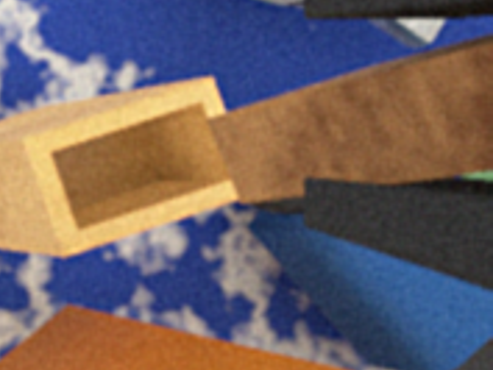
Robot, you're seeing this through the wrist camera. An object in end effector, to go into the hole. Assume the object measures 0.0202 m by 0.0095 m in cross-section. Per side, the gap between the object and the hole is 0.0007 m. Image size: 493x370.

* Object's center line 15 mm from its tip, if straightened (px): (414, 125)
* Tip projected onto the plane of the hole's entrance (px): (171, 143)
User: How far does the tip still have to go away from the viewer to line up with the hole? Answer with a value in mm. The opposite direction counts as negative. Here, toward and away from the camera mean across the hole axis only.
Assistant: -4.5
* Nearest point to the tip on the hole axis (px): (268, 160)
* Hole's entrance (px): (140, 166)
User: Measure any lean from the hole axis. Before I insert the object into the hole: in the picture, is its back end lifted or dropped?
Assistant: Lifted
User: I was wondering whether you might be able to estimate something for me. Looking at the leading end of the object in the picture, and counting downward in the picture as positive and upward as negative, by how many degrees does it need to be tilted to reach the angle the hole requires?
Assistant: -5.3°
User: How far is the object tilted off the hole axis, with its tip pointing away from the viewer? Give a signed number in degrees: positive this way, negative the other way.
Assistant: -1.7
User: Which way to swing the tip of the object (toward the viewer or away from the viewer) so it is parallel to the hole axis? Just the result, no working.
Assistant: Away
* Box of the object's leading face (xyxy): [205, 66, 408, 203]
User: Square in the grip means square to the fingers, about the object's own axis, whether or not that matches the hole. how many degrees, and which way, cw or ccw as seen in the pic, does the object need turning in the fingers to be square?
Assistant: 16.8° cw
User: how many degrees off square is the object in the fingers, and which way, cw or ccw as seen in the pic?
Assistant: 16.8° ccw
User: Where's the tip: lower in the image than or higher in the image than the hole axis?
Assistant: Higher
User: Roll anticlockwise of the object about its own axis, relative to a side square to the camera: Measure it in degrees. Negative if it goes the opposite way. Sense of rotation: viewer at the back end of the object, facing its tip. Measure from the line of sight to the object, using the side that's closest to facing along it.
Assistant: 5.5
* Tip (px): (307, 133)
